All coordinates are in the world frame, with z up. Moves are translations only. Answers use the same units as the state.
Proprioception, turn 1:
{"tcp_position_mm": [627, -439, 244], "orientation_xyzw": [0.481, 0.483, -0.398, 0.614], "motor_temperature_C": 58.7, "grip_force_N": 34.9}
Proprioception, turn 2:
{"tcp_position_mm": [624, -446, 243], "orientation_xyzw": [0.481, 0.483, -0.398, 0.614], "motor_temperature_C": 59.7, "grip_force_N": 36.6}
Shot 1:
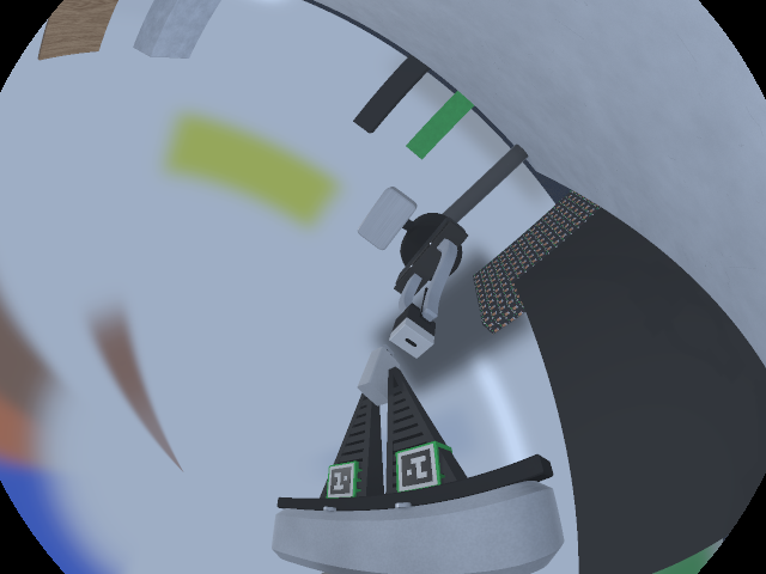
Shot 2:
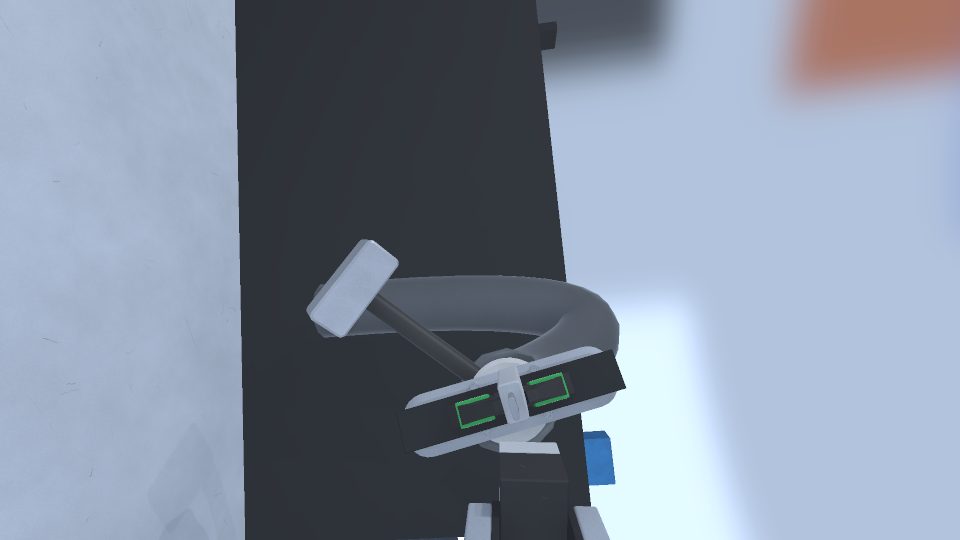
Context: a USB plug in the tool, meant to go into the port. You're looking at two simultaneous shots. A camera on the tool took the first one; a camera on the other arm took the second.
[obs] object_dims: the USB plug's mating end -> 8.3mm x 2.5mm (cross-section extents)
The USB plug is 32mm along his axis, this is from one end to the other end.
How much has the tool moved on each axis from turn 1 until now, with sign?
[-3, -7, -1]

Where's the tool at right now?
[624, -446, 243]
